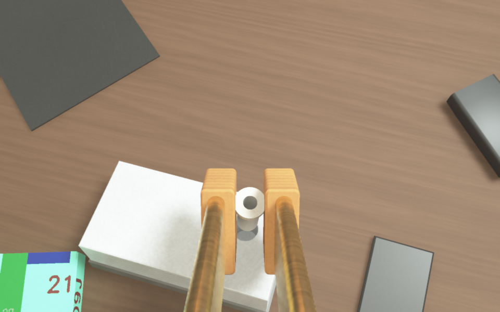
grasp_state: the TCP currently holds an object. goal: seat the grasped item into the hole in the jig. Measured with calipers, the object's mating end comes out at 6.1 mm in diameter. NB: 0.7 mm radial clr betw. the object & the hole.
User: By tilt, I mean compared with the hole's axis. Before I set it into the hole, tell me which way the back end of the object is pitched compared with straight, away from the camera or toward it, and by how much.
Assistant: Toward the camera by 7°

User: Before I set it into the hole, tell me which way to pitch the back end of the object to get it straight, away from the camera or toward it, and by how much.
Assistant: Away from the camera by 7°

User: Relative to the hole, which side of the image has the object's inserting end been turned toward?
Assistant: Left
